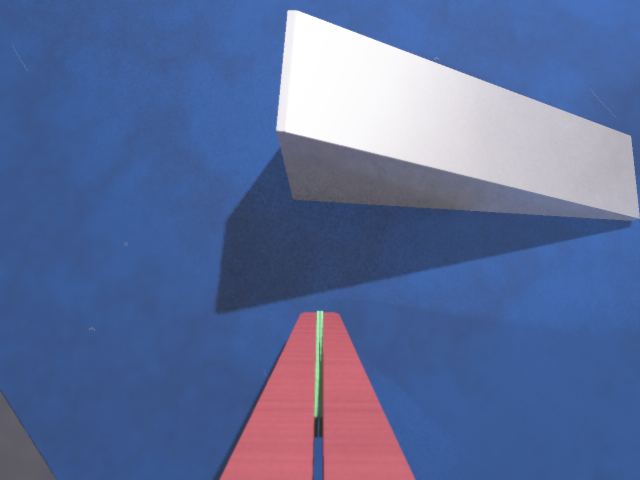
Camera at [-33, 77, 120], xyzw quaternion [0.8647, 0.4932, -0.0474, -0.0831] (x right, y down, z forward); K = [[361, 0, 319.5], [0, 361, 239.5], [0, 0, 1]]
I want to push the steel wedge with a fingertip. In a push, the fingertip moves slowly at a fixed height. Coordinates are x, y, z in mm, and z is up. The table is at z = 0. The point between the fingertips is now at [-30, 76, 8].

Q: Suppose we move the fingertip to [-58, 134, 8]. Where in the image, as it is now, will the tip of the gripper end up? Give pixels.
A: [429, 152]

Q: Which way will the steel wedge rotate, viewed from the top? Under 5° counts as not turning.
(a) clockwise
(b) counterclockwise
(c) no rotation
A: c

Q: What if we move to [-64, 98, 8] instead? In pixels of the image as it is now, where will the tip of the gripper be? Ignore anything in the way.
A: [324, 191]

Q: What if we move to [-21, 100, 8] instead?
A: [405, 306]

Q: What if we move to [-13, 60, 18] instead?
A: [301, 410]

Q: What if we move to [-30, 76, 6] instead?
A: [319, 319]

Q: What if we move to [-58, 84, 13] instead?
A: [298, 225]
